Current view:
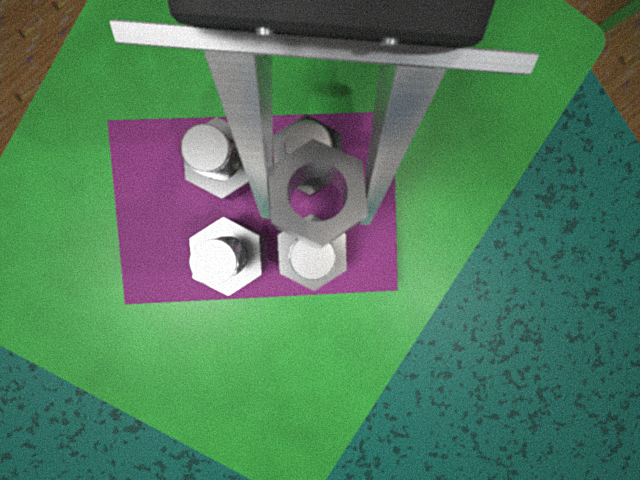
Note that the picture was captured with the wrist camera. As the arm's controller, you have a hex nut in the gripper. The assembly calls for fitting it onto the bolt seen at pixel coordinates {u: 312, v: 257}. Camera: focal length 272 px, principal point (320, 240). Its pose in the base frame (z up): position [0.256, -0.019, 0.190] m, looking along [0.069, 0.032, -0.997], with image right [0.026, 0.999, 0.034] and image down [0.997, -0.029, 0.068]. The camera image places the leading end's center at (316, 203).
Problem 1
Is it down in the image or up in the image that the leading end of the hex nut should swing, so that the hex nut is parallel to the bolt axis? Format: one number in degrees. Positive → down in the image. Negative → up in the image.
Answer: -9
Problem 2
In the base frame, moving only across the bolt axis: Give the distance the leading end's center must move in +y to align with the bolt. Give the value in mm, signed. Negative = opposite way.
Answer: -2.7
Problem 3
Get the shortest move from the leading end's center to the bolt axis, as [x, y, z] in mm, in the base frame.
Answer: [26.6, -2.7, 0.0]
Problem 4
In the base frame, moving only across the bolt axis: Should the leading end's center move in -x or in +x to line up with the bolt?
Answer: +x
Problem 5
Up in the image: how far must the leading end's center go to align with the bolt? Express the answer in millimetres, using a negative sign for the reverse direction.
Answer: -26.6
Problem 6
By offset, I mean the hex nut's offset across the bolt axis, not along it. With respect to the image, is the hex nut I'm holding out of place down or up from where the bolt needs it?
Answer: up
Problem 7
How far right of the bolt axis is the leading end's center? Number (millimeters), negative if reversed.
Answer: 2.0
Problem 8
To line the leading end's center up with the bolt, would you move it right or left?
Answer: Left
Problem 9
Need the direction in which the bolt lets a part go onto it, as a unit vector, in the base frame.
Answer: [0.00, 0.00, -1.00]
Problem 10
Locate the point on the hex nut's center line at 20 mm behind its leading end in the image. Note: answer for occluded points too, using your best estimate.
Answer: (317, 191)
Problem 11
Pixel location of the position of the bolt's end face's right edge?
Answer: (334, 257)
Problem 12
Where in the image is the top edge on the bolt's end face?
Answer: (312, 235)
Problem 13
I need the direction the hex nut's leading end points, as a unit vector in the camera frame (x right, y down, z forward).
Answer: [-0.03, 0.10, 0.99]
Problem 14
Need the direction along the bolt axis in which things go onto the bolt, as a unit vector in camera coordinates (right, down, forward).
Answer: [-0.03, -0.07, 1.00]
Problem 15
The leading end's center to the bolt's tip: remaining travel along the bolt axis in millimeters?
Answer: Unclear from nearly end-on: probably 2 to 17 mm. A side view would settle it.
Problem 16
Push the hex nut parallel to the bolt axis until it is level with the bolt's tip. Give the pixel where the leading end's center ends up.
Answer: (316, 203)
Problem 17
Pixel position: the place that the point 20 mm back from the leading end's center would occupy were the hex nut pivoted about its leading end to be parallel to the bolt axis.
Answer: (318, 199)
